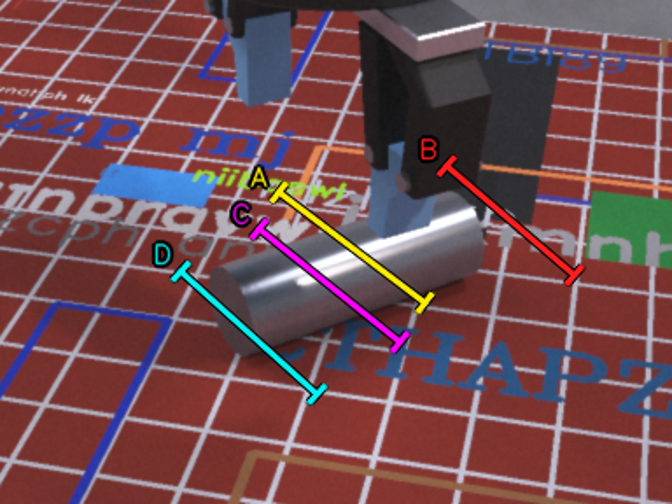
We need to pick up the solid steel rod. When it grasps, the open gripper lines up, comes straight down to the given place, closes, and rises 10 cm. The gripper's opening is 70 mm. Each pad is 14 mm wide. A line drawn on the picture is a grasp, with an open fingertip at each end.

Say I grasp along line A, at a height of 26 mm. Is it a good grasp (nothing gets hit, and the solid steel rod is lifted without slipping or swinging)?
No.
